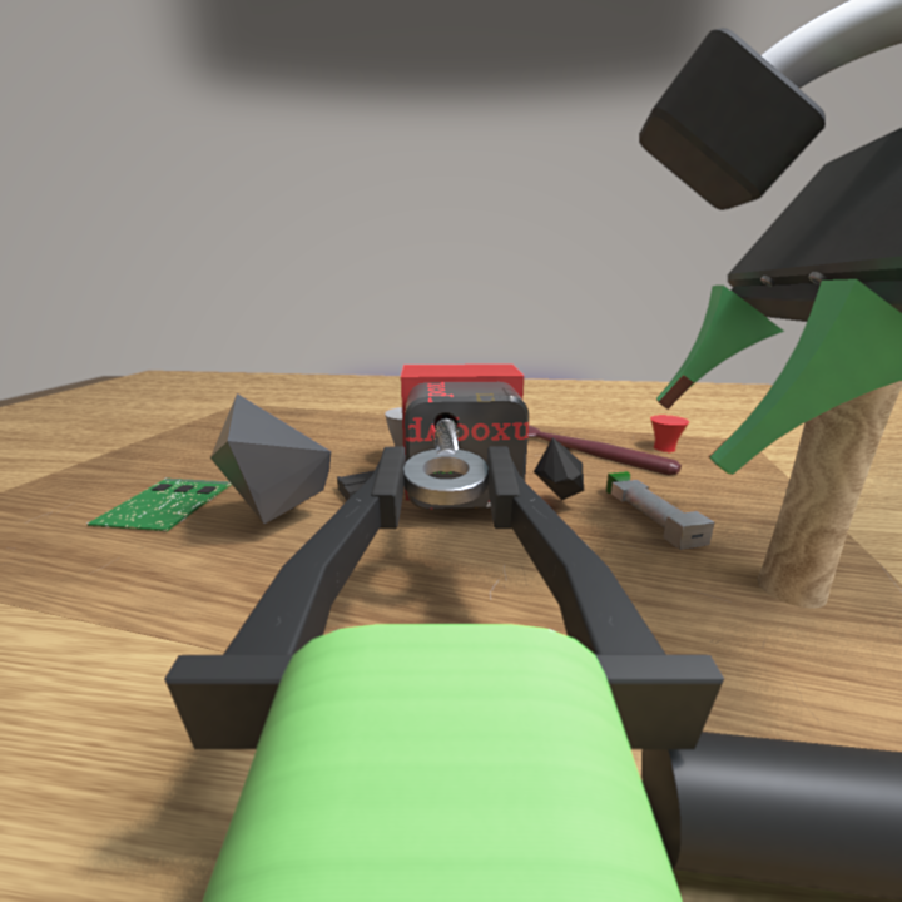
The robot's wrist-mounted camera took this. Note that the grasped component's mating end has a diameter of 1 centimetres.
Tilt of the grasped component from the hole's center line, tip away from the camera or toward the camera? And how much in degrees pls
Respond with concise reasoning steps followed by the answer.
If it were straight, the grasped component would be seen about 18° from end-on
It's seen about 24° from end-on
Its tail end leans 24 - 18 = 6° away from the camera, so its tip points toward the camera
Answer: 6° toward
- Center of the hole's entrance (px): [445, 424]
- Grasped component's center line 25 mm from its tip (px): [446, 455]
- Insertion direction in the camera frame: [-0.04, -0.36, 0.93]
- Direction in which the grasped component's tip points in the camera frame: [0.00, -0.47, 0.88]
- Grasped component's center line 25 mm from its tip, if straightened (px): [448, 448]
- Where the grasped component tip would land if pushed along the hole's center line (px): [445, 425]
